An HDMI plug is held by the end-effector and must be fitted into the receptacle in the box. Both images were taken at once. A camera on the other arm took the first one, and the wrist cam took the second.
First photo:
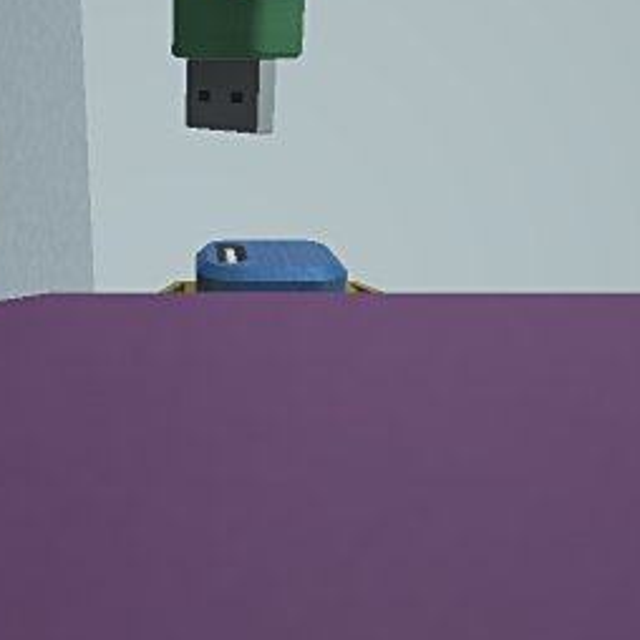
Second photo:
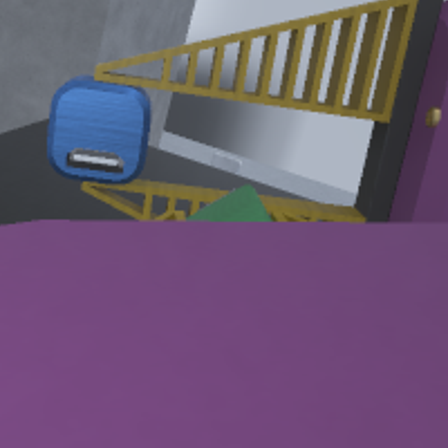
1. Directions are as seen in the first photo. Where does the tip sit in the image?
[232, 130]
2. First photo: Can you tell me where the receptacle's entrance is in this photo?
[231, 252]
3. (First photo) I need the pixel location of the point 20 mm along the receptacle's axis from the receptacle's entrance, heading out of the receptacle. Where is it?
[233, 136]
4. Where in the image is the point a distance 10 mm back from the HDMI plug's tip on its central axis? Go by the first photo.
[234, 50]
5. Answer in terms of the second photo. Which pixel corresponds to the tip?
[221, 207]
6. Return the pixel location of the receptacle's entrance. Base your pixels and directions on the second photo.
[95, 160]
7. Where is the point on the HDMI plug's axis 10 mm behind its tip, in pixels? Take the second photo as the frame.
[224, 219]
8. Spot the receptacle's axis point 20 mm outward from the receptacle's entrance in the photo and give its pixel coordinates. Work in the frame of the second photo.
[87, 177]
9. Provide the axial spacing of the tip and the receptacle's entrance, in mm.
23.5
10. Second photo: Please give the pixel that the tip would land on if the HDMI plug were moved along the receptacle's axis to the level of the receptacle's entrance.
[213, 184]
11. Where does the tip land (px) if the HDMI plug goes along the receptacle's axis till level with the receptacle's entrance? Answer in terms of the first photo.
[229, 302]
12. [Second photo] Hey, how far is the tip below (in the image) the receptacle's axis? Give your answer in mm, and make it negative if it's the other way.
6.1
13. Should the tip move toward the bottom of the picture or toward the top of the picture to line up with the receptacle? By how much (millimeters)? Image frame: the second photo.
6.1 mm up
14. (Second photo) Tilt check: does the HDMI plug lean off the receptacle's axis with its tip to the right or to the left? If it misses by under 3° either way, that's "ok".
ok
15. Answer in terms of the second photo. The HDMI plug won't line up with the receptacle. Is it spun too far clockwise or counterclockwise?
It's spun 39° too far counterclockwise.
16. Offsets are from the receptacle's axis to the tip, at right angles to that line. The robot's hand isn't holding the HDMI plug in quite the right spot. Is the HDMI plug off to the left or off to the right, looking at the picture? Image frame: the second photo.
It's off to the right.
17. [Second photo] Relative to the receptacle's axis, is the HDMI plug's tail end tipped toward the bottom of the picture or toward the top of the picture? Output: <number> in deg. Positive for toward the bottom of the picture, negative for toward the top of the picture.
-1
